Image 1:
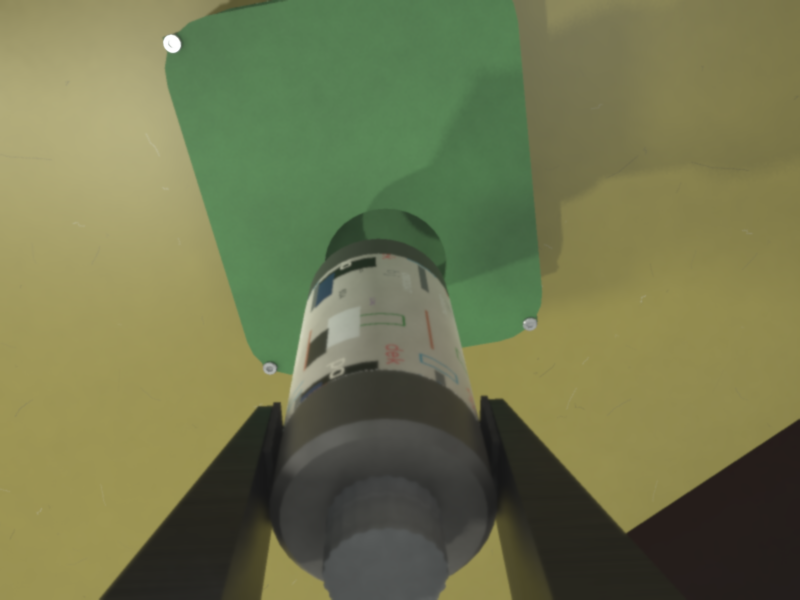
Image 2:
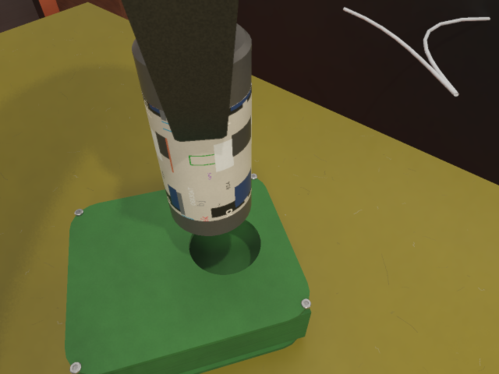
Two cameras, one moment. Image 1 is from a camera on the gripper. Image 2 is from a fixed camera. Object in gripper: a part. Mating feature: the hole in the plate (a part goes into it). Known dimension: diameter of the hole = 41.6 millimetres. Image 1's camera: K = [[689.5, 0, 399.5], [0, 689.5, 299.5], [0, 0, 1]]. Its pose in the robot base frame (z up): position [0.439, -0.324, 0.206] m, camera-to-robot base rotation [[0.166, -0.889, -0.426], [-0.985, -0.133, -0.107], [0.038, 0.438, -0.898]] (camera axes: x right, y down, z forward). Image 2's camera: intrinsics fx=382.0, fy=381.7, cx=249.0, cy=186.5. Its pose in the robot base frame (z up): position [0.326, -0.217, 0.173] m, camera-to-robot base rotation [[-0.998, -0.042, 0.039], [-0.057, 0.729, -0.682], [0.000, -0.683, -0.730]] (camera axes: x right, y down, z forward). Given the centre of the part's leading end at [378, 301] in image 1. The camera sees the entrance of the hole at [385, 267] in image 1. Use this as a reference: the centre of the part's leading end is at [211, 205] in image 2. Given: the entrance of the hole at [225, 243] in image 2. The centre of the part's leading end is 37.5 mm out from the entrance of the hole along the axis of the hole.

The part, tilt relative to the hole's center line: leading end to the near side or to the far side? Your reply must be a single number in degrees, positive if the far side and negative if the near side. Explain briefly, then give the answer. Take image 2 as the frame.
If it were straight, the part would be seen about 41° from end-on
It's seen about 41° from end-on
Its tail end leans 41 - 41 = 0°
So: 0
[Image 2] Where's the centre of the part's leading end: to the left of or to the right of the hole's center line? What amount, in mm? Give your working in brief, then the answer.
Leading end at [211, 205], hole at [225, 243]
Gap along the axis ≈ 37.5 mm
Pushed straight in, it lands at [216, 247]
Its miss has a component of 9.3 px left
Scale that way ≈ 1.74 px/mm
Offset = 9.3 / 1.74 = 5.3 mm
So: left, 5.3 mm
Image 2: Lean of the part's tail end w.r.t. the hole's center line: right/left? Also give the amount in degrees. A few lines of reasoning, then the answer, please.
Leading end at [211, 205]
30 mm back along its center line: [206, 161]
If it were straight, that would be at [206, 161]
The difference has a component of 0.2 px left
At about 2.27 px/mm, that's 0.2 / 2.27 = 0.1 mm
Its tail end leans asin(0.1 / 30) = 0° that way
So: 0 deg
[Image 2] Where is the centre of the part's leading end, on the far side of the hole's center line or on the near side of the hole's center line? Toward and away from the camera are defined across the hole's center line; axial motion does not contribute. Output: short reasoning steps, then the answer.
Image 2: leading end at [211, 205], hole at [225, 243]
Image 1: leading end at [378, 301], hole at [385, 267]
Let g be the gap along the axis, d the offset away from image 2's camera, and s the offset to the right in image 2
s ≈ -5.4 mm
In image 2 it looks 19.2 mm out along the axis: 0.57 g + 0.82 d + 0.02 s = 19.2
In image 1 it looks -2.6 mm across the axis (right is positive): 1.0 d - 0.02 s = -2.6
Solving: g = 37.8 mm, d = -2.7 mm
So: near side
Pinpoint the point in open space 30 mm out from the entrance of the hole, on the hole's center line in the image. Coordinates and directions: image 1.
[387, 306]
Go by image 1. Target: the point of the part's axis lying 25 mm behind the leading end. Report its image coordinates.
[379, 344]
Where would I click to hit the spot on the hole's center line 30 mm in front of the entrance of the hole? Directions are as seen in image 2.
[222, 210]
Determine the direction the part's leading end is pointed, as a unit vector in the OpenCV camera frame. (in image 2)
[0.00, 0.68, 0.73]
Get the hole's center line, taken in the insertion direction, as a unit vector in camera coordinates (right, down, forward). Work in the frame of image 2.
[0.00, 0.68, 0.73]
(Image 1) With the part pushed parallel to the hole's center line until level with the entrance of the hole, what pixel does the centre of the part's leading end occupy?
[377, 252]
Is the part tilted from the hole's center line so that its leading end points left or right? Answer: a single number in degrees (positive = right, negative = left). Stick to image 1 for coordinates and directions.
0
